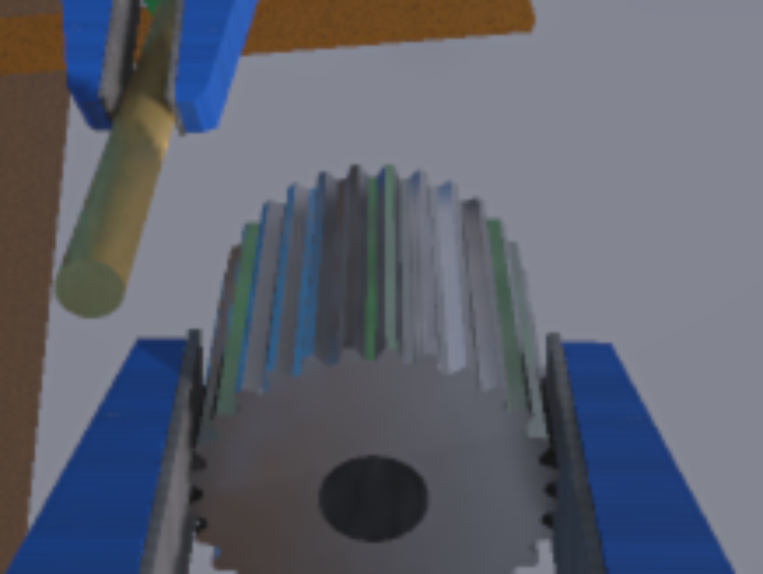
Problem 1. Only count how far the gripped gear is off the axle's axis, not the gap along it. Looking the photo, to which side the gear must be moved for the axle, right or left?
Left

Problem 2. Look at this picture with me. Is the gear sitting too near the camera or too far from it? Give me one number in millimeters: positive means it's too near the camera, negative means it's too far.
+14.2 mm
